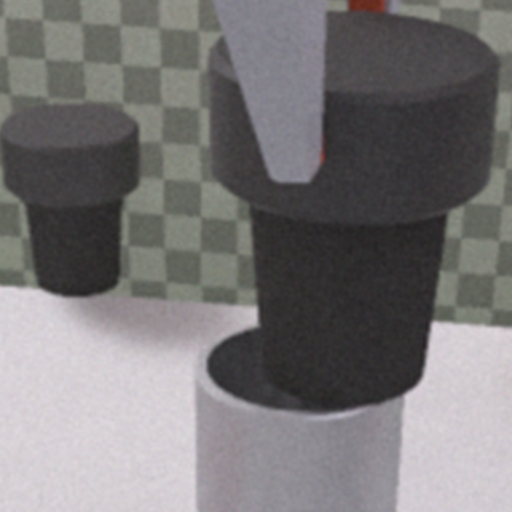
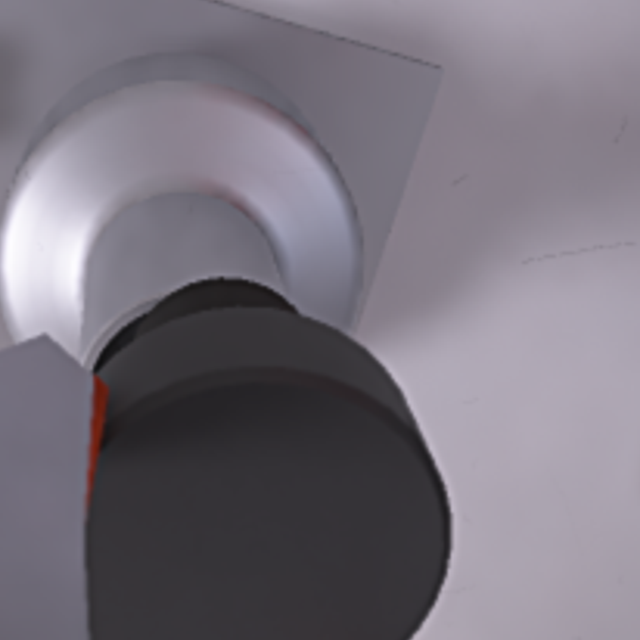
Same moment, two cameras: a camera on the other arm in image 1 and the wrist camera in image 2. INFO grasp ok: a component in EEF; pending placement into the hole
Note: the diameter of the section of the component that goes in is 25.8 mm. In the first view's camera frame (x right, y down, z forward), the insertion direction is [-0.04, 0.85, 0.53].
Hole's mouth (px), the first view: (300, 365)
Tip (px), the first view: (343, 365)
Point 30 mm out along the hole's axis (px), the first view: (306, 157)
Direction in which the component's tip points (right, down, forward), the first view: [-0.03, 0.85, 0.53]
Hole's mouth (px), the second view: (194, 406)
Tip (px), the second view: (223, 369)
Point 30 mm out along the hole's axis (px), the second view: (206, 527)
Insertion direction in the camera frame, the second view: [-0.07, -0.53, 0.84]
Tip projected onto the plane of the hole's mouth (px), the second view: (223, 369)
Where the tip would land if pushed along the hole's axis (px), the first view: (343, 367)
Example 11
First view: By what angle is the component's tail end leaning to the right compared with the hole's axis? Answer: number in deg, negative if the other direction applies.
0
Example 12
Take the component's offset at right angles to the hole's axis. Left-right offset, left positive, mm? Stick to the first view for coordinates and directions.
-5.9 mm
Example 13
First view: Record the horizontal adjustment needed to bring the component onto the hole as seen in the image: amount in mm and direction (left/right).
5.9 mm left
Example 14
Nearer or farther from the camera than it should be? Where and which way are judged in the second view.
nearer
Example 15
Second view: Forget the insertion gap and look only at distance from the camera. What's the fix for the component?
Move it away from the camera.
